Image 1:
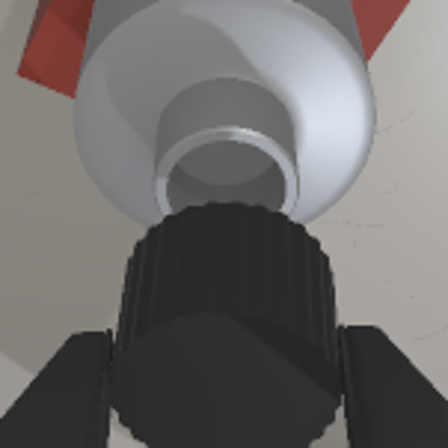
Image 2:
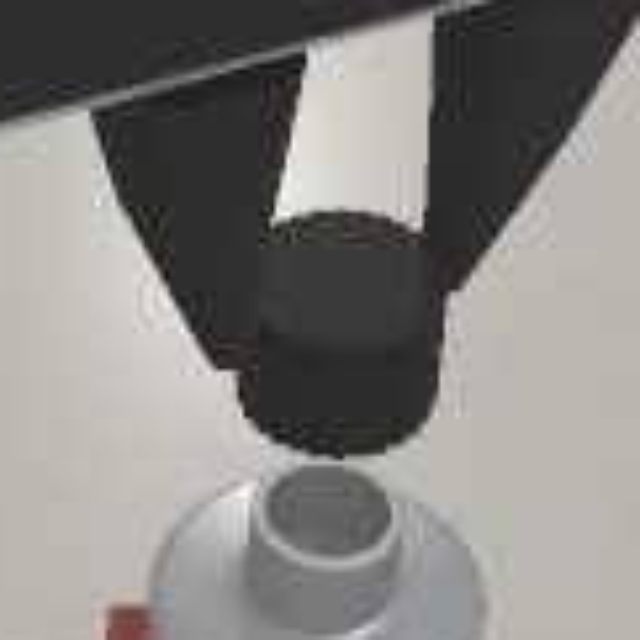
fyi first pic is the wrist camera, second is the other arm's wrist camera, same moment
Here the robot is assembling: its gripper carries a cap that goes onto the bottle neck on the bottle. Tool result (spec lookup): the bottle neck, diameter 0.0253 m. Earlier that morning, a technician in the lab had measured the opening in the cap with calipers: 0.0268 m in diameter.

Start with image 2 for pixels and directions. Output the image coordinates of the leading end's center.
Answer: (336, 386)

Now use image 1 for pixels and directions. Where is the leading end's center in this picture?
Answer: (229, 284)

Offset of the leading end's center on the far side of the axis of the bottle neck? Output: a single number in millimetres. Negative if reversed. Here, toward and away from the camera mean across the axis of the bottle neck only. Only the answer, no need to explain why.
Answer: -2

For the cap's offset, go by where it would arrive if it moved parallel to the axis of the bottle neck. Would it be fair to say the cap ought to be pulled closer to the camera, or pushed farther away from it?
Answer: pushed

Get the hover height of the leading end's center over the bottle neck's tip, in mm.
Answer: 26

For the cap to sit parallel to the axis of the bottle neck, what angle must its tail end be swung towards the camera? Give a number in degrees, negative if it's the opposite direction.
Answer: -0.2

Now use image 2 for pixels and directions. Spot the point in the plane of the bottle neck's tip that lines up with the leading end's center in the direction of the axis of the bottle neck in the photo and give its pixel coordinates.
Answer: (322, 502)

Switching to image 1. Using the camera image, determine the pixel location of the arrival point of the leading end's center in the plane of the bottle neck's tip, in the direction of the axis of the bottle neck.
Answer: (226, 181)

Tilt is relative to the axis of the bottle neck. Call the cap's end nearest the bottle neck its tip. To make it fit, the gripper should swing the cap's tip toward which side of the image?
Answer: Left

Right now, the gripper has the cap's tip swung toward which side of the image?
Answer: Right

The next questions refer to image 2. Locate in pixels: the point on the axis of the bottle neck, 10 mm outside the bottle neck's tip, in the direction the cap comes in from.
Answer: (333, 466)

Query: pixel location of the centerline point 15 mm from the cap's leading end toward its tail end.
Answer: (341, 315)

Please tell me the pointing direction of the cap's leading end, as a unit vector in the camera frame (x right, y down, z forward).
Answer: [-0.06, 0.76, 0.65]

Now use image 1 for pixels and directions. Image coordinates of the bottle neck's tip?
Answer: (226, 190)

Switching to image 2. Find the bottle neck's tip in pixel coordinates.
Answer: (328, 510)

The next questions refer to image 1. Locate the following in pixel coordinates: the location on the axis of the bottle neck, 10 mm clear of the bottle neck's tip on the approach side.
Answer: (227, 227)

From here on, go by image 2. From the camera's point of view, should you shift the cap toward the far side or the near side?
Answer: The near side
